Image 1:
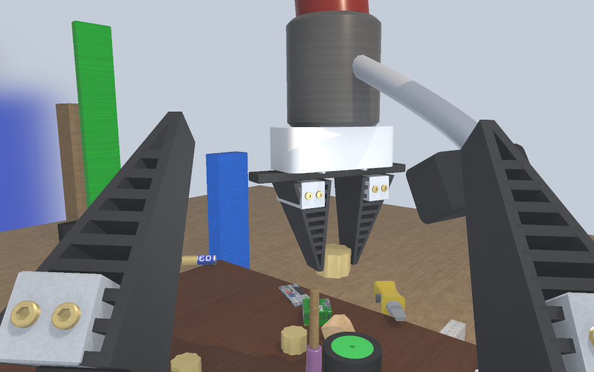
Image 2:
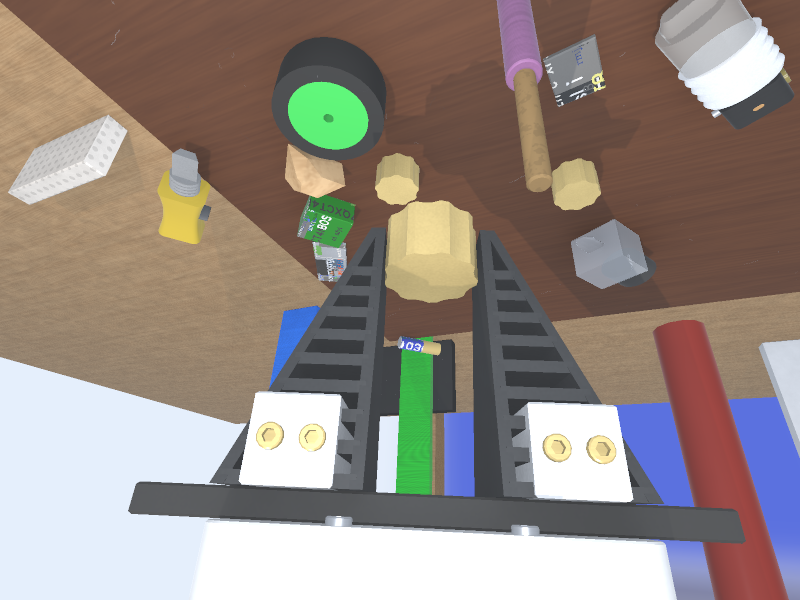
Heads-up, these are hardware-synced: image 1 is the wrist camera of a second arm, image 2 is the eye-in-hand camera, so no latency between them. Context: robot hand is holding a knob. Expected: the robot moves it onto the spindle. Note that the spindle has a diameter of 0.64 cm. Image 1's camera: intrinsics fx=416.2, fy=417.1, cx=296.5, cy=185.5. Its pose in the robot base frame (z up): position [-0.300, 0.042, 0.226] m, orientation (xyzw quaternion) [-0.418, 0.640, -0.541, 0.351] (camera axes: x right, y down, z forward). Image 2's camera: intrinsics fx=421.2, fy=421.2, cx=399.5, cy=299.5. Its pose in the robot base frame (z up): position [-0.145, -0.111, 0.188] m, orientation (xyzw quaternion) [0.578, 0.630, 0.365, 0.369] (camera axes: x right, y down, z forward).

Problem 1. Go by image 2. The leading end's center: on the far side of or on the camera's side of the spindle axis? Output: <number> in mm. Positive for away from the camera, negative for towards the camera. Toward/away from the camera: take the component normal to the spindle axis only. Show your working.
Image 2: leading end at (430, 229), spindle at (539, 185)
Image 1: leading end at (332, 271), spindle at (314, 288)
Let g be the gap along the axis, d the offset away from image 2's camera, and s the offset to the right in image 2
s ≈ -29.3 mm
In image 2 it looks 5.8 mm out along the axis: 0.75 g + 0.65 d + 0.11 s = 5.8
In image 1 it looks 13.0 mm across the axis (right is positive): -0.67 d - 0.75 s = 13.0
Solving: g = 0.4 mm, d = 13.4 mm
Final answer: 13.4
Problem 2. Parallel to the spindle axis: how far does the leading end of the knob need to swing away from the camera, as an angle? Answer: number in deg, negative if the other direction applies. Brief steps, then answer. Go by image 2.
If it were straight, the knob would be seen about 53° from end-on
It's seen about 51° from end-on
Its rear end leans 53 - 51 = 2° towards the camera, so its leading end points away from the camera
Final answer: -2
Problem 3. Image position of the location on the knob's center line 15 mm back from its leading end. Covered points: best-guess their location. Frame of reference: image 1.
(333, 252)
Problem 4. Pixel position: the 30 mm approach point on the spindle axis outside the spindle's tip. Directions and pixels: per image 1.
(315, 244)
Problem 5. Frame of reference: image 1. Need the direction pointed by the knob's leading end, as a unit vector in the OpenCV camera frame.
[-0.02, 0.98, 0.19]
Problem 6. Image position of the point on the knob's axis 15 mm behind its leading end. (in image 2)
(430, 273)
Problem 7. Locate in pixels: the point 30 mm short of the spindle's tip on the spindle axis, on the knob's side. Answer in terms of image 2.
(555, 290)
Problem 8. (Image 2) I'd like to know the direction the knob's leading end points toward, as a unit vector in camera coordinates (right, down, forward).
[0.04, -0.87, 0.49]
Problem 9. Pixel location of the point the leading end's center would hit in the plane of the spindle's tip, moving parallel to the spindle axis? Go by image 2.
(430, 228)
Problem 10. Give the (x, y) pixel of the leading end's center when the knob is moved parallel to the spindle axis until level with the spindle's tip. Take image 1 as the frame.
(332, 272)
